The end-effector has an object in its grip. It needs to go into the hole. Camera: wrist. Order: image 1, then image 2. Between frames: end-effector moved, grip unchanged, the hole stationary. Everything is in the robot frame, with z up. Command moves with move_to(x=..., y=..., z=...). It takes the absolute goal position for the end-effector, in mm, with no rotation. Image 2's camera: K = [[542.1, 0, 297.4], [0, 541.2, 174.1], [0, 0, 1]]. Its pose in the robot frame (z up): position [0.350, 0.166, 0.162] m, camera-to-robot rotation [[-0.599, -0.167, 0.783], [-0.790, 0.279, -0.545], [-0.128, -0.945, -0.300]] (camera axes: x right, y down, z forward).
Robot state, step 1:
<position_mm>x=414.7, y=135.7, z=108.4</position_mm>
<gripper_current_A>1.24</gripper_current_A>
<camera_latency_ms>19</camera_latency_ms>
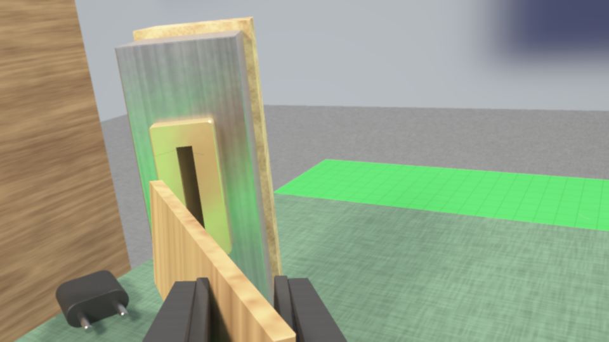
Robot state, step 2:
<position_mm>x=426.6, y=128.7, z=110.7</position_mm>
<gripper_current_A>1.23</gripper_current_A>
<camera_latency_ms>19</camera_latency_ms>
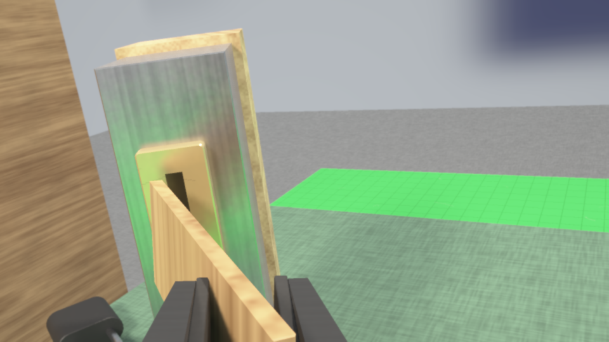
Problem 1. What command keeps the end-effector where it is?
move_to(x=426.6, y=128.7, z=110.7)
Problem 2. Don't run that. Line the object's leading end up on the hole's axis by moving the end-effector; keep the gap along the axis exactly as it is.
move_to(x=423.6, y=124.2, z=109.1)
